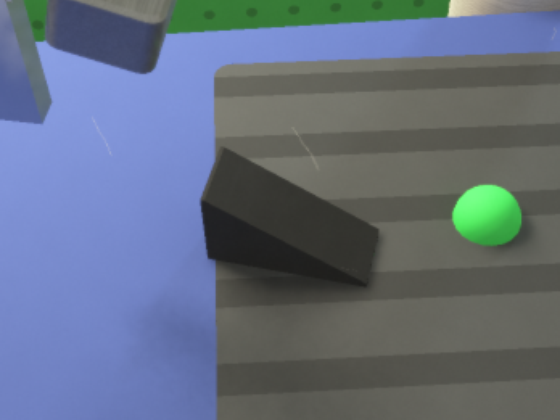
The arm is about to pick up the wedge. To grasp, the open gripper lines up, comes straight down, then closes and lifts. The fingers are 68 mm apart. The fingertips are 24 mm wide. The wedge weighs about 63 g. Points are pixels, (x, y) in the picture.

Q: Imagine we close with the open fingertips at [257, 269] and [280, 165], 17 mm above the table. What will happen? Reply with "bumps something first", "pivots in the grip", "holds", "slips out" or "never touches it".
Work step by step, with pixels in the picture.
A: Way in: clear.
The fingers overlap it by 21 mm from their tips.
Width at the pads: 36 mm
Once gripped, the pads press on it head-on.
Weight: about 63 g
Center of mass: [270, 222], 2 mm horizontally from the middle of where it's gripped
The pads can hold that.
Answer: holds
